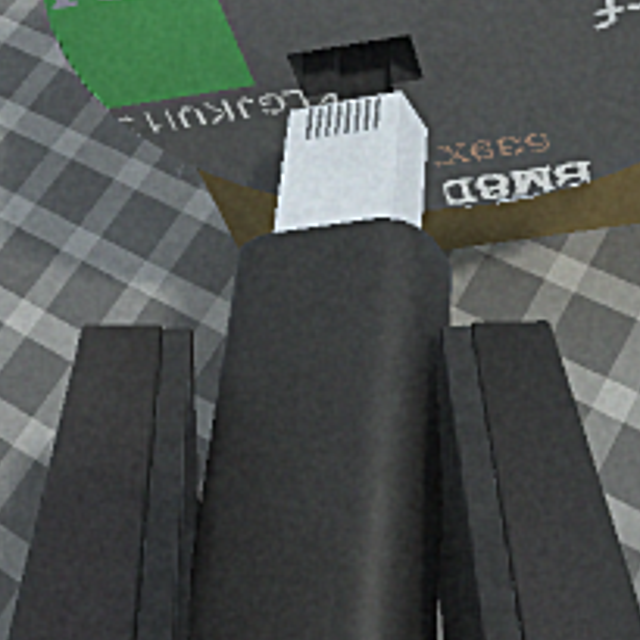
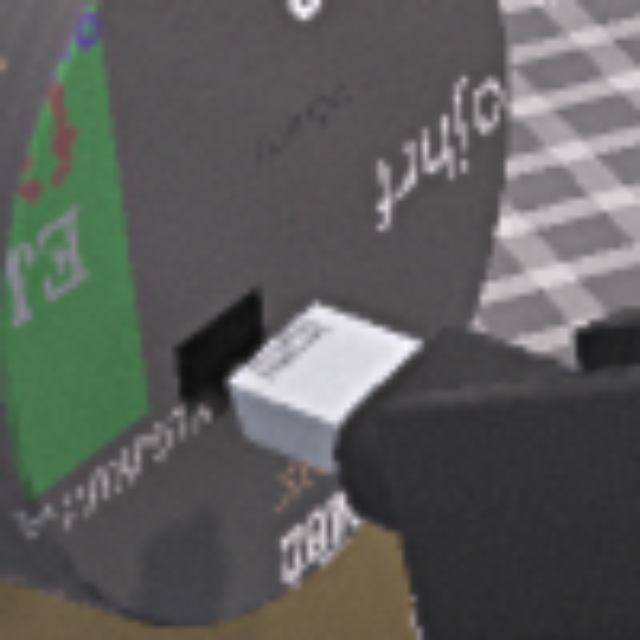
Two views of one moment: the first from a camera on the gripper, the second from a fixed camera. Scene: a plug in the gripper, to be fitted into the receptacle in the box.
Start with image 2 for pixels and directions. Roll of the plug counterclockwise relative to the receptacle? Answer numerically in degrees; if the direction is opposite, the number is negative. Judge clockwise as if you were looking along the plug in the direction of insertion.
11

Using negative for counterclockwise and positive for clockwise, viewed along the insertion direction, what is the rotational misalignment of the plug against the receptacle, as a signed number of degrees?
-11°

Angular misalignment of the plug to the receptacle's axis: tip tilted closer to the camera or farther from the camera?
Farther

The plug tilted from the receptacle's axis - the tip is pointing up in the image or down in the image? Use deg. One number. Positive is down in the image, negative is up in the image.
-4

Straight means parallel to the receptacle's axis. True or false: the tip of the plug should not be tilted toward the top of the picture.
True
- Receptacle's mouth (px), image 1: (355, 66)
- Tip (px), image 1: (358, 118)
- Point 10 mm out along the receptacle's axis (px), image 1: (360, 150)
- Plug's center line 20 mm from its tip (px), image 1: (340, 307)
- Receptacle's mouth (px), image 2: (221, 352)
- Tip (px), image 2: (278, 370)
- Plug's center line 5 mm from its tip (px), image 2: (320, 386)
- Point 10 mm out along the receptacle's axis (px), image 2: (314, 378)
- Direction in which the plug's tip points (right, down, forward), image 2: [-0.83, -0.28, 0.49]
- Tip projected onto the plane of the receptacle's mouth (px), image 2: (221, 354)
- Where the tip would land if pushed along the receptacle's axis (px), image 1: (356, 68)

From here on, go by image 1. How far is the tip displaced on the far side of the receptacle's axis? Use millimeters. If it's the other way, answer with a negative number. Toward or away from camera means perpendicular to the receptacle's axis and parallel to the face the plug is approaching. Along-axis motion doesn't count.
0.2
